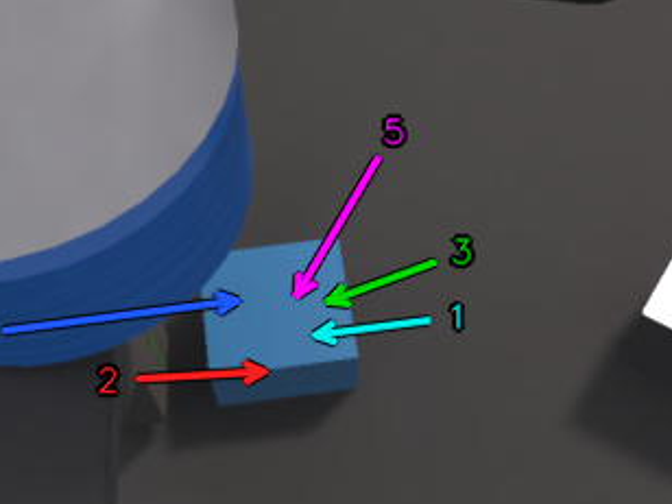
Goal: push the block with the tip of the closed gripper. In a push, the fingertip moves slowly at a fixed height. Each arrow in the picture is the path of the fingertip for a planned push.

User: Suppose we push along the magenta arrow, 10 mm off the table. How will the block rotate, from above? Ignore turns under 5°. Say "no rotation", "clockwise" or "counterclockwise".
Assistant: clockwise
